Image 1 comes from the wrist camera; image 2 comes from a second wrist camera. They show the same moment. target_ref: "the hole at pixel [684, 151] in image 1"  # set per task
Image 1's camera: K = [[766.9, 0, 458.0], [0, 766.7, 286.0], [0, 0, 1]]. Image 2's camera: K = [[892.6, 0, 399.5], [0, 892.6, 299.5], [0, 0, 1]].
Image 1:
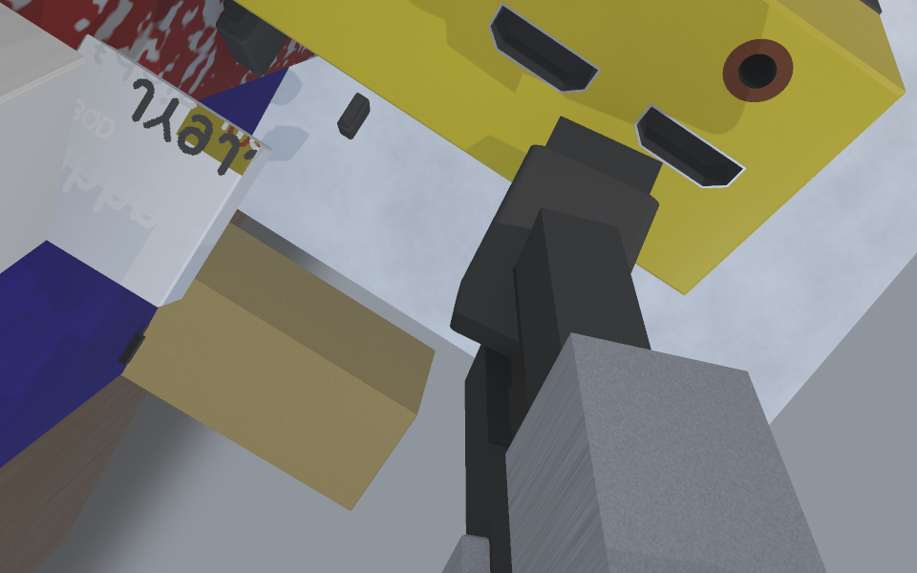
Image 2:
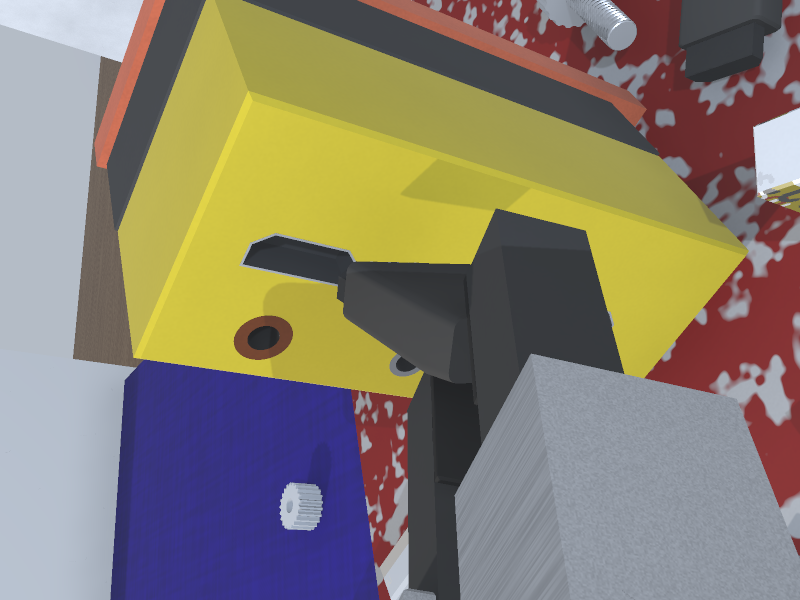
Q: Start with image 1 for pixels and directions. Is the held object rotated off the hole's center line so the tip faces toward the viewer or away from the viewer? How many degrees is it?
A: Toward, 25°
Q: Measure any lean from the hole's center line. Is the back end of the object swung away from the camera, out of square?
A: Yes
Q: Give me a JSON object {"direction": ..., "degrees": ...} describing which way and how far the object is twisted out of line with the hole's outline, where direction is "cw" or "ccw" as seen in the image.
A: {"direction": "ccw", "degrees": 12}
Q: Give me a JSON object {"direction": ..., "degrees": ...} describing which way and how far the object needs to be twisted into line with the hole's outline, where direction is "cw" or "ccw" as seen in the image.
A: {"direction": "cw", "degrees": 12}
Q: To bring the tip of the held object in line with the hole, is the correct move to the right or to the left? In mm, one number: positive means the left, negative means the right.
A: -15.0
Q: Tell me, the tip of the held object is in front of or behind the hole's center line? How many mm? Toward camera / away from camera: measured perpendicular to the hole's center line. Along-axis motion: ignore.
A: In front, 1.5 mm
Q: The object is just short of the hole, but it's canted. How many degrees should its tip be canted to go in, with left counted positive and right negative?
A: +8°
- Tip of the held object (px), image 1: x=606, y=148
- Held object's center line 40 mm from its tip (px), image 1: x=527, y=318
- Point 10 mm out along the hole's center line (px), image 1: x=680, y=175
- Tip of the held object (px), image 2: x=390, y=280
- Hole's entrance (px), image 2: x=304, y=259
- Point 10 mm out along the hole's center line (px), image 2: x=316, y=292
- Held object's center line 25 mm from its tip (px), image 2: x=452, y=312
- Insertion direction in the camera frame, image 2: [-0.30, -0.64, 0.71]
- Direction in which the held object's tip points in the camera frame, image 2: [-0.42, -0.24, 0.87]
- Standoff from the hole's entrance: 7.9 mm
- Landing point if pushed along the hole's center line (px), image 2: x=378, y=255
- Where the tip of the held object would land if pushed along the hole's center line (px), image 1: x=612, y=130
